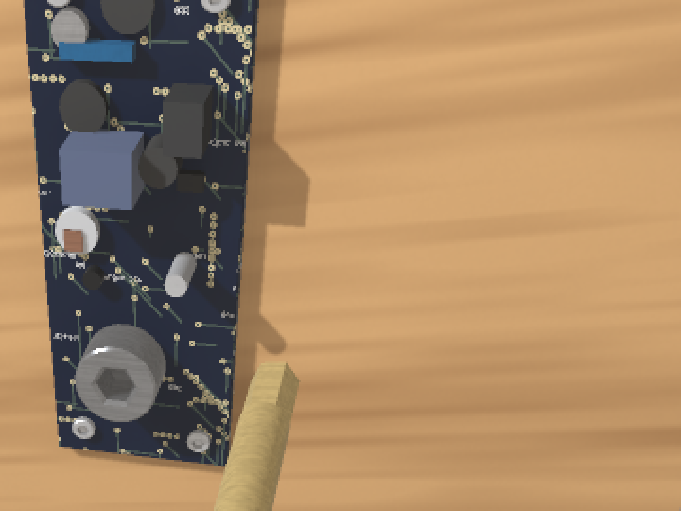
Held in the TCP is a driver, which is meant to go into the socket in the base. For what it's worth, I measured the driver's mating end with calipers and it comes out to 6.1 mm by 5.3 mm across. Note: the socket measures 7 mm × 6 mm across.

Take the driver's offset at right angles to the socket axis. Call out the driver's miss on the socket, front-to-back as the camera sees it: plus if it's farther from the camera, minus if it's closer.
-34.0 mm

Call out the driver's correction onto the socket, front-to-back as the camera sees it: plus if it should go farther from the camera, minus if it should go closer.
+34.0 mm

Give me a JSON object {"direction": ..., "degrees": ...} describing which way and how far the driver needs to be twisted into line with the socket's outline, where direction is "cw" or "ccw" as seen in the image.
{"direction": "cw", "degrees": 9}

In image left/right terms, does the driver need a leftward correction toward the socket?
Yes

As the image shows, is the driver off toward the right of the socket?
Yes
